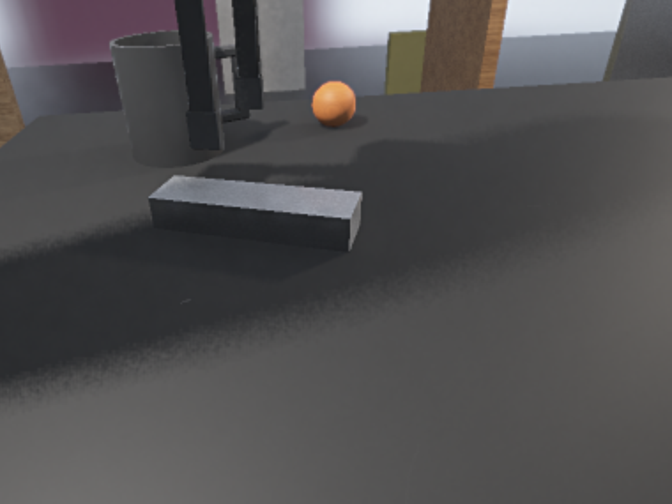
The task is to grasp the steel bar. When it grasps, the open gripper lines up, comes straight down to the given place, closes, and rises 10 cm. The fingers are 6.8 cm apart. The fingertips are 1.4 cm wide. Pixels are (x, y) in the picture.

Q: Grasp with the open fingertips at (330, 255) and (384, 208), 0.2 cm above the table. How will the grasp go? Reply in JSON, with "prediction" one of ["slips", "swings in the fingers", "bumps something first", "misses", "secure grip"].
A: {"prediction": "slips"}
